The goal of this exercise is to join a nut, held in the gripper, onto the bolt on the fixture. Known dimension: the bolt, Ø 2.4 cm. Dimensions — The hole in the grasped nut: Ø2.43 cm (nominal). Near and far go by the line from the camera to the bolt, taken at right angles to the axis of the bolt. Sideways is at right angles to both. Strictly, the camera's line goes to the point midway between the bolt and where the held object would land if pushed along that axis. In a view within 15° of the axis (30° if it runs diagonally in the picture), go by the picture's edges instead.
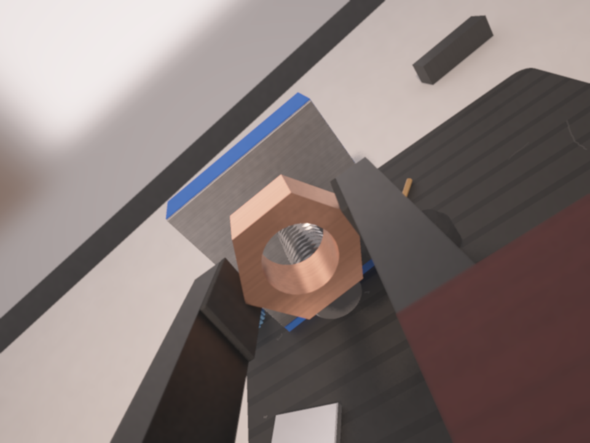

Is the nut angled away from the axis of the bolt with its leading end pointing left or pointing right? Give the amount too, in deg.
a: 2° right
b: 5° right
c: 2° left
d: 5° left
a

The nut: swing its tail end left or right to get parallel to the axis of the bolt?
right

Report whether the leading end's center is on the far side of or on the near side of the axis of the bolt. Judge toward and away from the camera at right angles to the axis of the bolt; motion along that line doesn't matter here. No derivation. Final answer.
near side

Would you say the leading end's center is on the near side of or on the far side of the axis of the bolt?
near side

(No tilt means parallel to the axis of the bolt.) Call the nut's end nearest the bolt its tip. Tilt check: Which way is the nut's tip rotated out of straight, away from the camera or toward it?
The tip is rotated 4° away from the camera.

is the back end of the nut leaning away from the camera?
no

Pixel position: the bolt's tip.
(336, 297)

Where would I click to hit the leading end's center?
(289, 234)

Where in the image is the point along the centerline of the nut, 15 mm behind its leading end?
(297, 252)

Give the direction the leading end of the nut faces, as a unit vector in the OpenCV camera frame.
[-0.17, -0.36, 0.92]

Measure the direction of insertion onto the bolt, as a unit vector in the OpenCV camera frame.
[-0.24, -0.41, 0.88]

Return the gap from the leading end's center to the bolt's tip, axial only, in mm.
6.4

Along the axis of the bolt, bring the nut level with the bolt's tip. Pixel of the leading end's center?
(286, 226)
